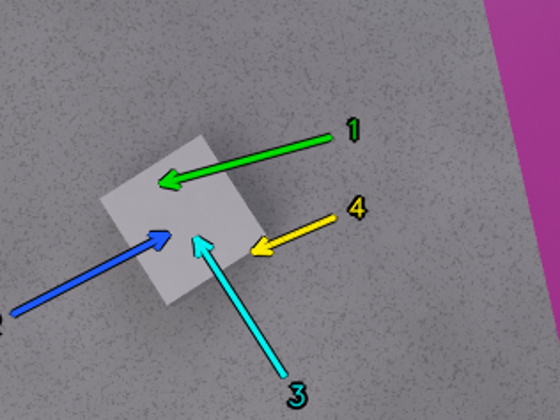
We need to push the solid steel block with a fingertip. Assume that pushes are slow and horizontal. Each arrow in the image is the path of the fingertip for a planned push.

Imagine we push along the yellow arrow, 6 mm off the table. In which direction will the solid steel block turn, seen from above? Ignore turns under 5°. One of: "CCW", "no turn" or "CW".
CW
